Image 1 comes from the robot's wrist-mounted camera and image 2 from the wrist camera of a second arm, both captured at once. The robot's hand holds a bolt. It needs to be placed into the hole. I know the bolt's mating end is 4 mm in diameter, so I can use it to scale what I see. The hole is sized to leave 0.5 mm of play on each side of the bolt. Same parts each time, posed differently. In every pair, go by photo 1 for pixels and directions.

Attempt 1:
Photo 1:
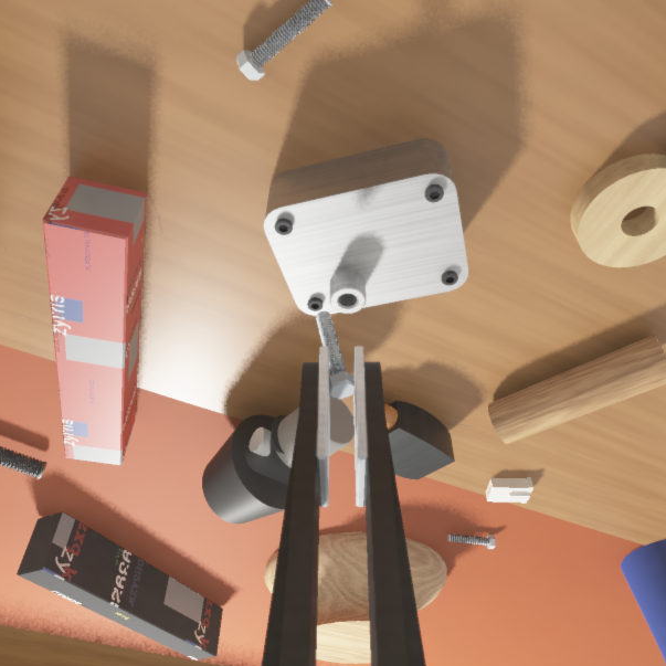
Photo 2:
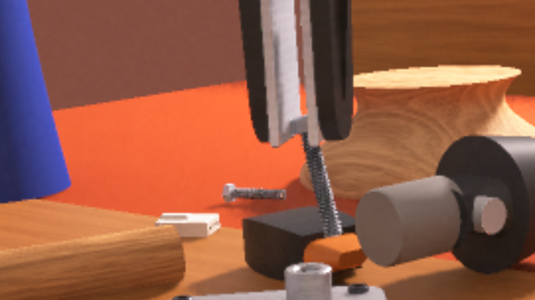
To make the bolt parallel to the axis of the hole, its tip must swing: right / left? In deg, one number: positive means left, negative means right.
-11
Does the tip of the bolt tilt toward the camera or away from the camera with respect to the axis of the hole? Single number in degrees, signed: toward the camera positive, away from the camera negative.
0
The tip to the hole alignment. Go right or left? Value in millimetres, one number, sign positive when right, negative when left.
+7

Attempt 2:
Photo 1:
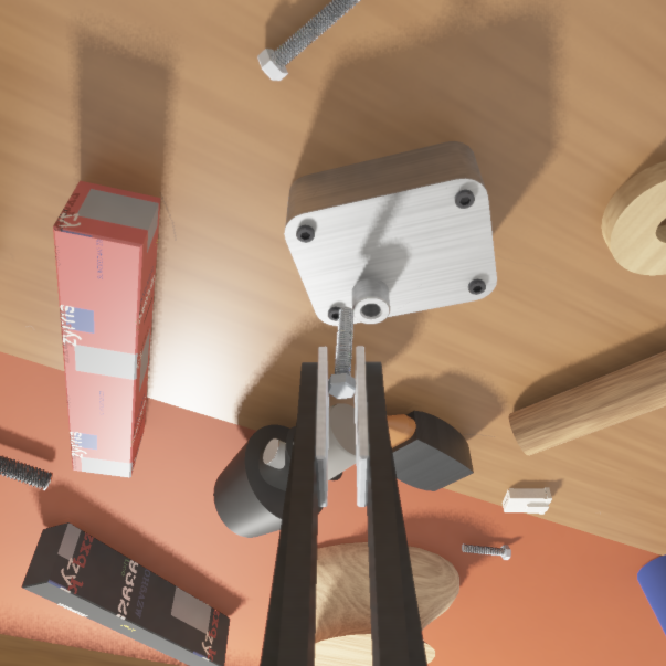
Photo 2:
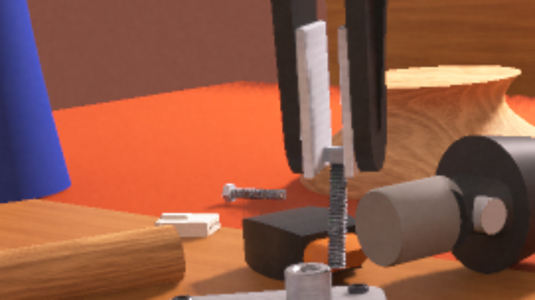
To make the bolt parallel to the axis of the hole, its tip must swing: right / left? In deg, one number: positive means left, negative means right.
+4
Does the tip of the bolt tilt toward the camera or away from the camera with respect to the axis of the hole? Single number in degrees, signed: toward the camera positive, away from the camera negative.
+4
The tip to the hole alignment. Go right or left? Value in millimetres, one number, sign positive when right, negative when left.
+6

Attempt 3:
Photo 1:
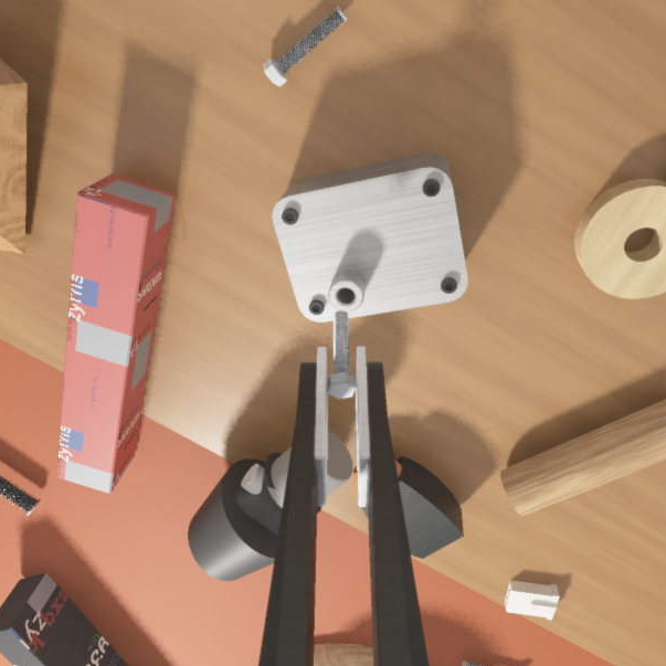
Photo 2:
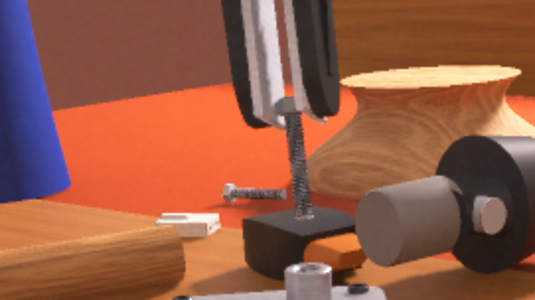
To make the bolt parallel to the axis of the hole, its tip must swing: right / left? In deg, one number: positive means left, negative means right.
-11
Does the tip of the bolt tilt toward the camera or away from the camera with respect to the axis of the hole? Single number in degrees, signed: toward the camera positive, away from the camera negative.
+15
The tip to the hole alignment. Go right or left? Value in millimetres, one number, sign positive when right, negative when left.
0

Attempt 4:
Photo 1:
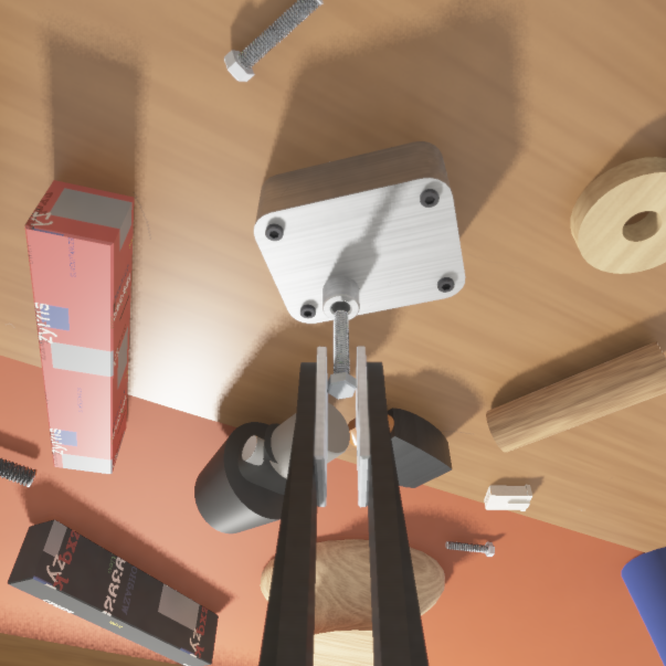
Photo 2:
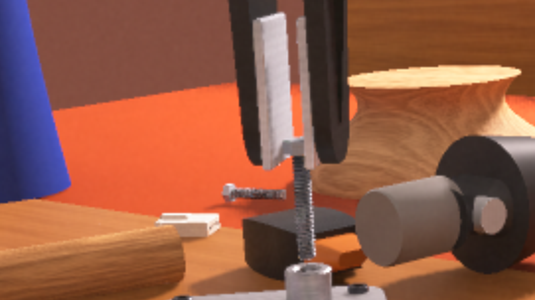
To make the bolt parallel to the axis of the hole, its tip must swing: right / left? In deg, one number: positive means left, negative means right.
0
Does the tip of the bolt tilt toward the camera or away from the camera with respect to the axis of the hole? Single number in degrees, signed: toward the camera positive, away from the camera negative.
0
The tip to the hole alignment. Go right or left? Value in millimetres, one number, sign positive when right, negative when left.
0

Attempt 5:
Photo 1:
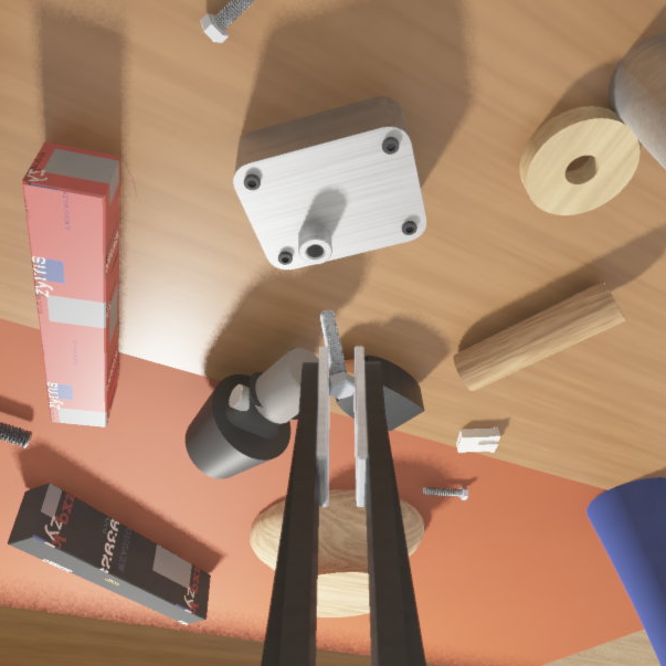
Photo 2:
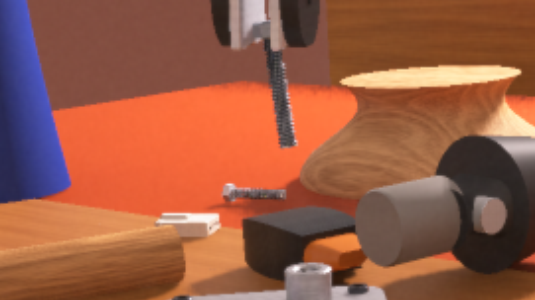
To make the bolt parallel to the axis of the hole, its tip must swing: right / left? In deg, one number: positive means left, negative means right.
-6
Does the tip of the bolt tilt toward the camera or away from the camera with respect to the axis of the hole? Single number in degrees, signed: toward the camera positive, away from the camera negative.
0
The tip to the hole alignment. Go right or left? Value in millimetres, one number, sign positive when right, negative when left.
-2
